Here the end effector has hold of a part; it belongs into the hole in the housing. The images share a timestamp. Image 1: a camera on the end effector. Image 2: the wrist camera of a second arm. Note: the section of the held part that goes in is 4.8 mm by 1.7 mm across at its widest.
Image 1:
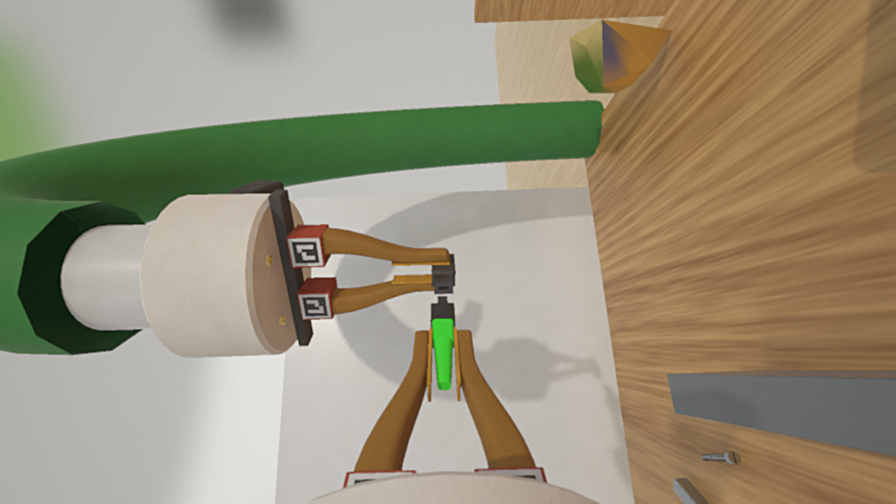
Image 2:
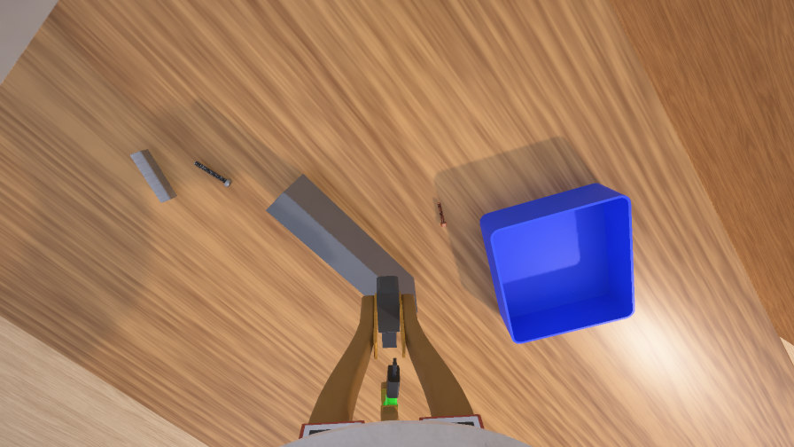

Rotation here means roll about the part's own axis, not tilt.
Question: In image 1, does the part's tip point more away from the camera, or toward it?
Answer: away
